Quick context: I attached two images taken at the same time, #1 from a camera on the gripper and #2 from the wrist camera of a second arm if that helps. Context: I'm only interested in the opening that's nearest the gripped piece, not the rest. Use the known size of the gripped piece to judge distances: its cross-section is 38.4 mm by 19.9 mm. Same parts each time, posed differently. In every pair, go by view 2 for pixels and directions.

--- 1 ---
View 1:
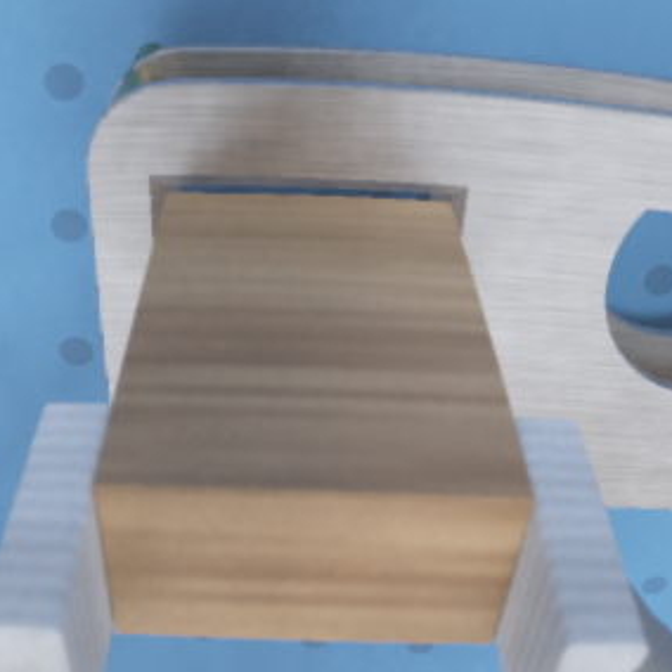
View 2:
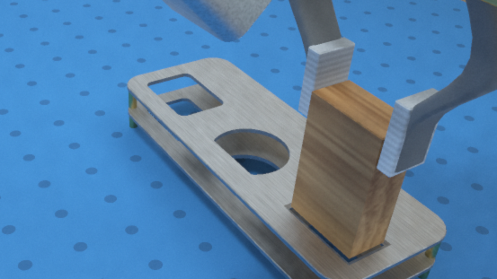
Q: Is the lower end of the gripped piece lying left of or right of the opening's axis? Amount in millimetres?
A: 0.0 mm

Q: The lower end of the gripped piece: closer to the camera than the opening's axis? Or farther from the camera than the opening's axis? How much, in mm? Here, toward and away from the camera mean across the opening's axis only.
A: 0.0 mm

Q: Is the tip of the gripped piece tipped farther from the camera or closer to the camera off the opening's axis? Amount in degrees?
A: 0 degrees

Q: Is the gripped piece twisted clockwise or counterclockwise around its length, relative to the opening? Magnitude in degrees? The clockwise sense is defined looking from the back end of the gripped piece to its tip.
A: 0 degrees
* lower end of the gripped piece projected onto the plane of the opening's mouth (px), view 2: (335, 224)
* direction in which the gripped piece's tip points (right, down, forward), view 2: [-0.05, 0.78, 0.63]
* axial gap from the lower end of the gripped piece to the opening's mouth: 0.1 mm

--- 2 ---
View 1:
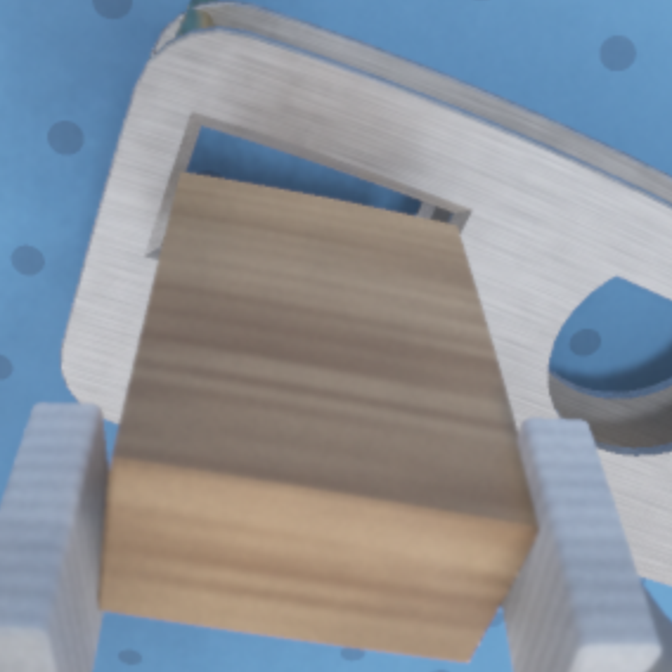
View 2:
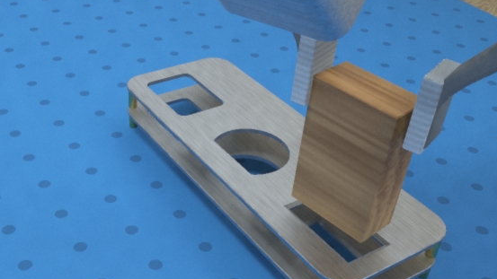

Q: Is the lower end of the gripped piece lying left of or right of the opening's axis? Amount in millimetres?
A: right, 0.1 mm

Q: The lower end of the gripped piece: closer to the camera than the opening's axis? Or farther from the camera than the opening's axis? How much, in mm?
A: closer, 0.1 mm

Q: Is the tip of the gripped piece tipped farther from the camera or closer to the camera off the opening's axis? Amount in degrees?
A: 0 degrees

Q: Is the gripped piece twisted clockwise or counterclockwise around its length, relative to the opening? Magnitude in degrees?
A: counterclockwise, 9 degrees
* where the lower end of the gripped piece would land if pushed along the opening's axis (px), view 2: (335, 224)
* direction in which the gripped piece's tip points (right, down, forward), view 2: [-0.05, 0.78, 0.63]
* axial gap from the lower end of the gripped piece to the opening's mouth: 8.8 mm

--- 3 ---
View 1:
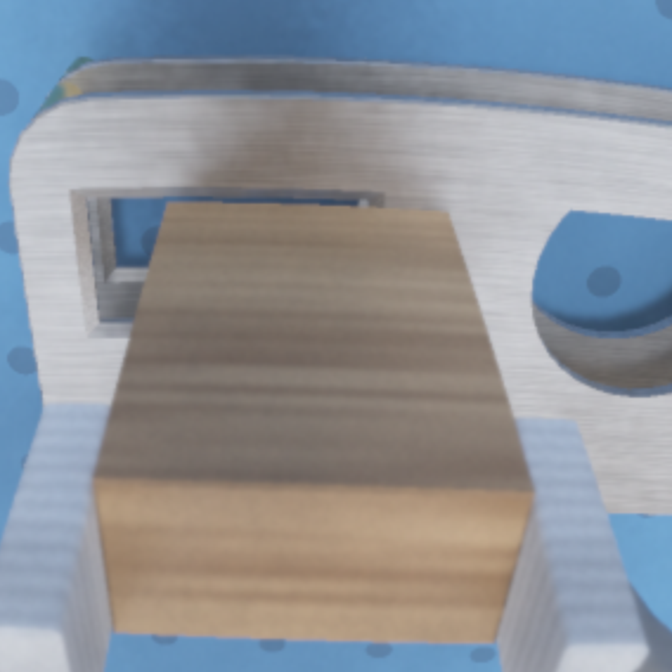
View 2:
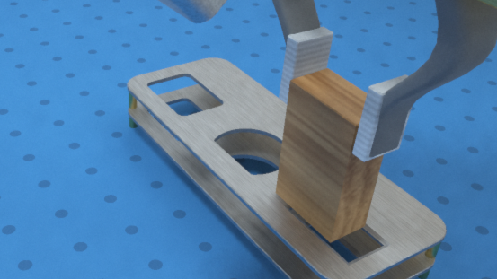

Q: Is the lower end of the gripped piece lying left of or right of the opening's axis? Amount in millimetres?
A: left, 8.7 mm

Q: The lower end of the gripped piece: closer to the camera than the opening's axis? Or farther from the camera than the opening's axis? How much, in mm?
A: farther, 7.0 mm

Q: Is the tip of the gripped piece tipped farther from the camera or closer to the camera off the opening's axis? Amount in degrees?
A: farther, 1 degree

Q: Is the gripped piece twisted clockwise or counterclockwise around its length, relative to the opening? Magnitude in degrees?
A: 0 degrees
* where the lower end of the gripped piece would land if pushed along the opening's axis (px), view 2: (318, 210)
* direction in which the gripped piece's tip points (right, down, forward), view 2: [-0.02, 0.77, 0.64]
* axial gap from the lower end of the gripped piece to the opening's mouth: 0.4 mm

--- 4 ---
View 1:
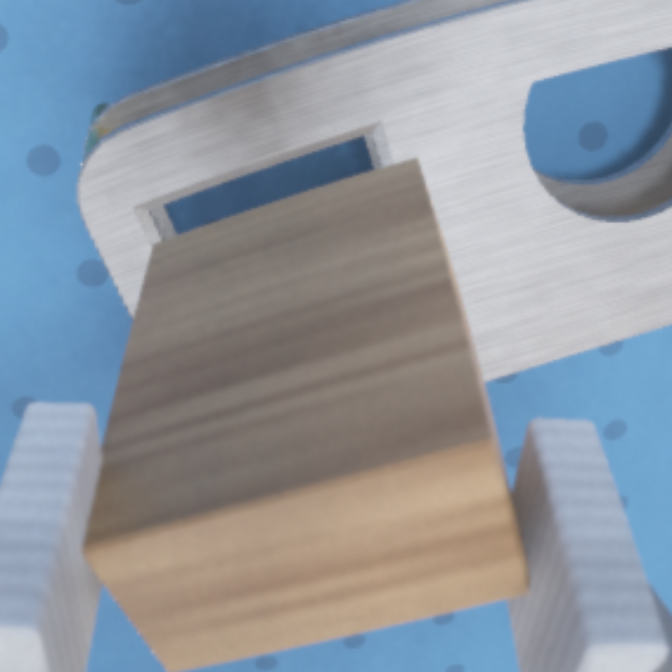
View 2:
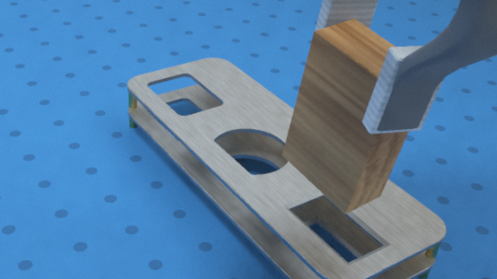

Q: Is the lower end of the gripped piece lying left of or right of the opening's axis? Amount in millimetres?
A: left, 7.0 mm

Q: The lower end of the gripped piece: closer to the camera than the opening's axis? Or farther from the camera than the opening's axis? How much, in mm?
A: closer, 3.4 mm

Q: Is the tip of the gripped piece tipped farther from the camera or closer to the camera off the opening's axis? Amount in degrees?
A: farther, 5 degrees

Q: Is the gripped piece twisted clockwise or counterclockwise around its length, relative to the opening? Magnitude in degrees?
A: counterclockwise, 3 degrees
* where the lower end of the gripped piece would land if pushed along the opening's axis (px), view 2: (318, 225)
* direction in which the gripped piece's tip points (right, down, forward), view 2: [-0.10, 0.70, 0.71]
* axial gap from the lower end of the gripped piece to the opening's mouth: 27.7 mm

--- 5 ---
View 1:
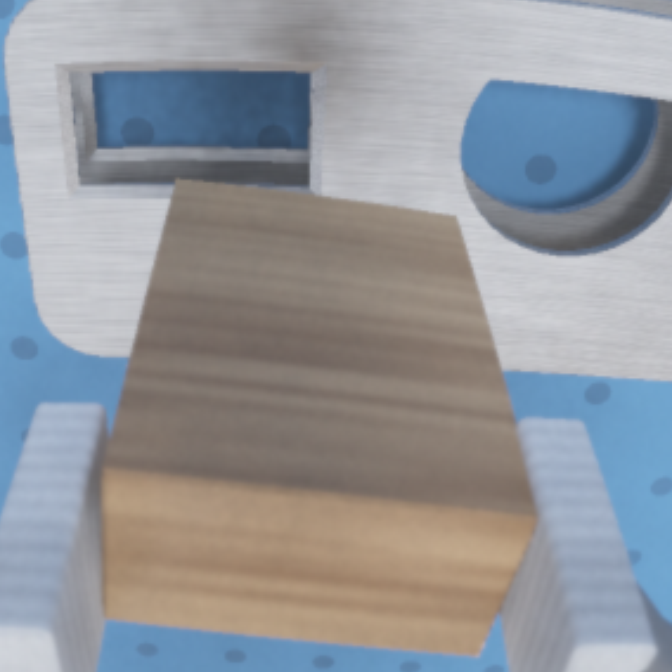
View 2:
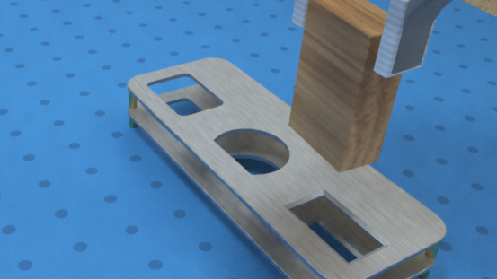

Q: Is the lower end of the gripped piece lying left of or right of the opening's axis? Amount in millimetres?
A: left, 9.7 mm

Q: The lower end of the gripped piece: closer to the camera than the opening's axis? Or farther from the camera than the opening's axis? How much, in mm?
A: farther, 18.0 mm

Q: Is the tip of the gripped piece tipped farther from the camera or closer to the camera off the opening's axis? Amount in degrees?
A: 0 degrees

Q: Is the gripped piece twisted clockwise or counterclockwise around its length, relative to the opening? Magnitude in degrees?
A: clockwise, 6 degrees
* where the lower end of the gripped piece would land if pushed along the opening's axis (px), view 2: (320, 195)
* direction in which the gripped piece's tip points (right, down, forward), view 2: [-0.05, 0.78, 0.63]
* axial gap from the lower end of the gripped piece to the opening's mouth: 29.5 mm

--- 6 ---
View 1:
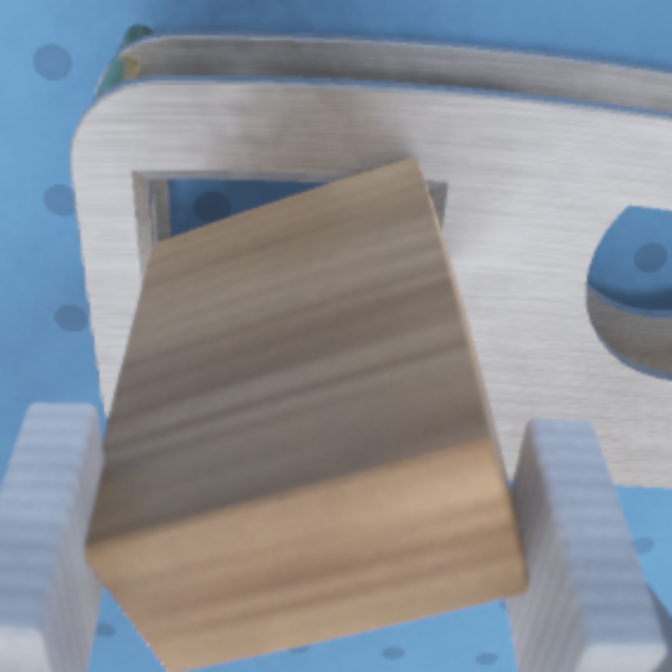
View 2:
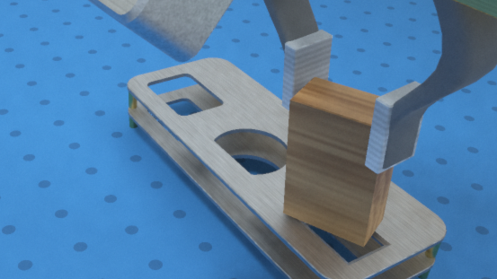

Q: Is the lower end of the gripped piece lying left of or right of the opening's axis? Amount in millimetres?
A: left, 2.1 mm

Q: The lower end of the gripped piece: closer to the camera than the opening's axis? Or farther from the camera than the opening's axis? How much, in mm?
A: farther, 1.6 mm

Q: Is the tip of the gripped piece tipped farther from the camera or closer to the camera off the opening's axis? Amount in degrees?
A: farther, 3 degrees

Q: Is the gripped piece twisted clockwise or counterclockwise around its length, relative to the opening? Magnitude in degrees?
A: counterclockwise, 22 degrees
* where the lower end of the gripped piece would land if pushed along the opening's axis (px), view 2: (331, 221)
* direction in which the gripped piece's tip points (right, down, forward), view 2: [0.04, 0.76, 0.65]
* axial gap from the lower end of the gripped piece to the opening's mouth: 2.6 mm
